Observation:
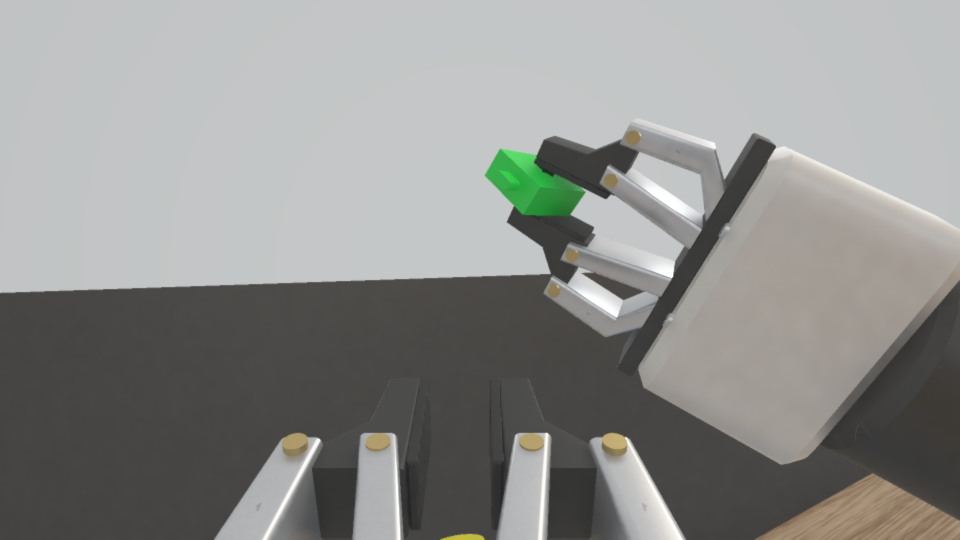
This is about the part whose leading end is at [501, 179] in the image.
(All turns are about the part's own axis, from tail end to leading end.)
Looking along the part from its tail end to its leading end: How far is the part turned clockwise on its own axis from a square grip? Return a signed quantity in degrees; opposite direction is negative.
-8
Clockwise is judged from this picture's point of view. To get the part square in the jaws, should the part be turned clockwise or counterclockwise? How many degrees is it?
Counterclockwise, 8 degrees
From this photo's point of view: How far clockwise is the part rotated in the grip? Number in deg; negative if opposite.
+8
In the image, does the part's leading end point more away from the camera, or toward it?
Toward
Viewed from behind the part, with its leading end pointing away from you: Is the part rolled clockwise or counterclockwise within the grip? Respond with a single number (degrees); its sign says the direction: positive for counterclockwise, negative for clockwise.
+8
